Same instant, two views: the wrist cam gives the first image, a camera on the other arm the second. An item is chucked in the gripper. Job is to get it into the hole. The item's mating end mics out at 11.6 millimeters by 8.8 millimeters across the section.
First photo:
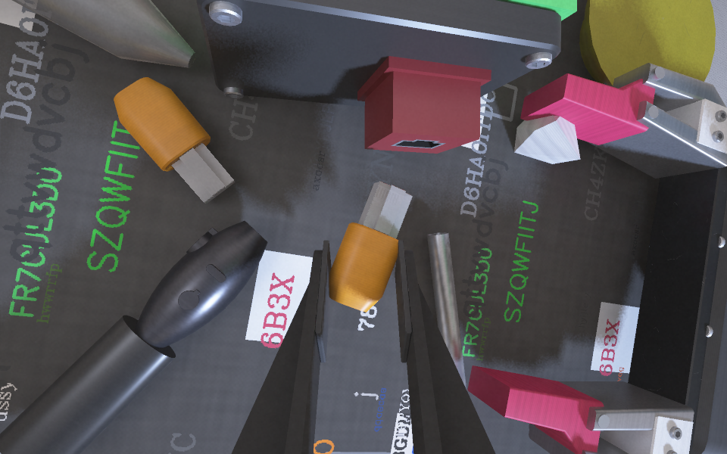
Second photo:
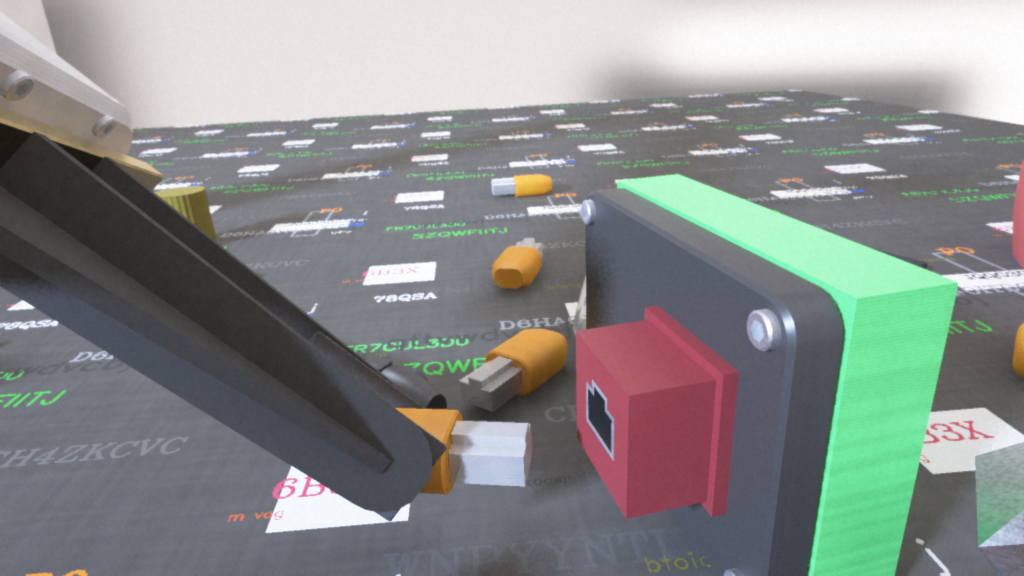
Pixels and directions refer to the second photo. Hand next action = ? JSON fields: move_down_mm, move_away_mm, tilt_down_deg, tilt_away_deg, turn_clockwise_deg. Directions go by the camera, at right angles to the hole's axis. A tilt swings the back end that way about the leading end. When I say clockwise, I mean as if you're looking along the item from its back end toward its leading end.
{"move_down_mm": -3.9, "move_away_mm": -8.7, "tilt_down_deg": 13, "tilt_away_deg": -18, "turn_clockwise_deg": 2}
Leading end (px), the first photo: (393,189)
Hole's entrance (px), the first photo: (418,144)
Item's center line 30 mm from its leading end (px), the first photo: (358,276)
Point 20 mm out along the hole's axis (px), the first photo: (417,210)
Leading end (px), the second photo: (528,454)
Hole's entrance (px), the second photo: (599,419)
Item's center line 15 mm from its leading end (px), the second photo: (455,451)
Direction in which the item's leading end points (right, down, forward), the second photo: [0.99, 0.00, -0.15]
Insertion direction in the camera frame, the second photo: [0.97, -0.13, 0.21]
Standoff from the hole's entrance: 13 mm
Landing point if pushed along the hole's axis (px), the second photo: (590,442)
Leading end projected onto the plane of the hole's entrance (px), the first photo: (393,148)
